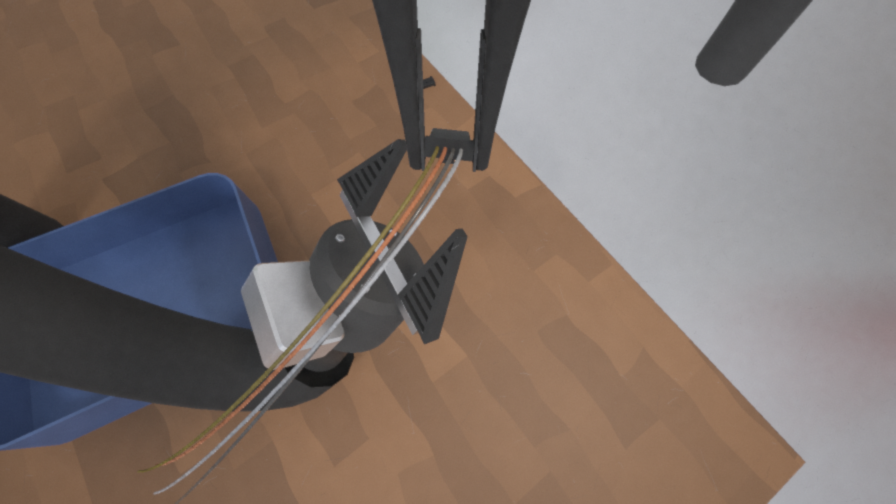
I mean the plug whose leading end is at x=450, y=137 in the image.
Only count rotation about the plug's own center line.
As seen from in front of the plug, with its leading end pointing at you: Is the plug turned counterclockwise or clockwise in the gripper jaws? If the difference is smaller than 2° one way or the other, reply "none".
counterclockwise
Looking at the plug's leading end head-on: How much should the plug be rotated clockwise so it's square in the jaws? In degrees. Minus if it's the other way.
5
